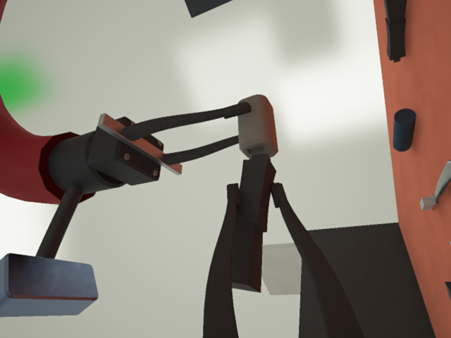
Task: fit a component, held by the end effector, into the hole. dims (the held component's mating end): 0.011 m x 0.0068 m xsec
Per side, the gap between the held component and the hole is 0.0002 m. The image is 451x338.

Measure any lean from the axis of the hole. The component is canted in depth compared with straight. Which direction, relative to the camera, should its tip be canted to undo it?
Toward the camera

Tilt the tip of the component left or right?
Left

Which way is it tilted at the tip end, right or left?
right

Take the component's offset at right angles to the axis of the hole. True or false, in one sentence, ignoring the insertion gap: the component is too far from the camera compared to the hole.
True, it is too far from the camera.

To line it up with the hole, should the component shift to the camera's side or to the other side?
the camera's side

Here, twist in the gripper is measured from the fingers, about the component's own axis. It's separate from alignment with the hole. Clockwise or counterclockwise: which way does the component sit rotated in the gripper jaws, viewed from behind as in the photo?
Counterclockwise

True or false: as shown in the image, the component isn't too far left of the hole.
True

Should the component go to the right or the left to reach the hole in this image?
The left

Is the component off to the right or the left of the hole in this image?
The right
